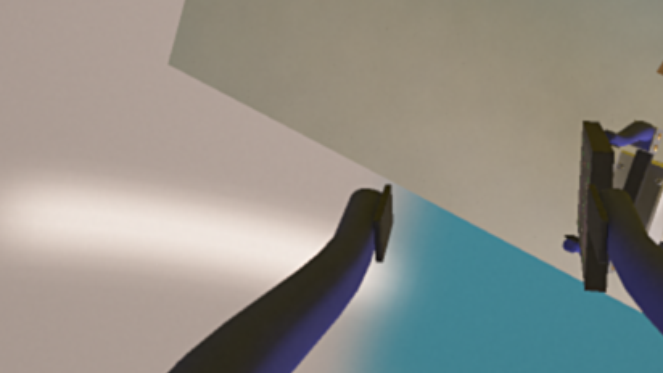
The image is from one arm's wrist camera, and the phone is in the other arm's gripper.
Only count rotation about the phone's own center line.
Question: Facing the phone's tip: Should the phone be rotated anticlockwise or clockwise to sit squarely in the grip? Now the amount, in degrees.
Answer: 17° clockwise
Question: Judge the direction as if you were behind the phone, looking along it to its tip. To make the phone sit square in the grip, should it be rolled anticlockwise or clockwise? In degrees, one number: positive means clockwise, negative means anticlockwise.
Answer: -17
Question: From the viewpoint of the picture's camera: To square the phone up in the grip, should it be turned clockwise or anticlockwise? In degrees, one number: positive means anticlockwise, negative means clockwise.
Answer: -17
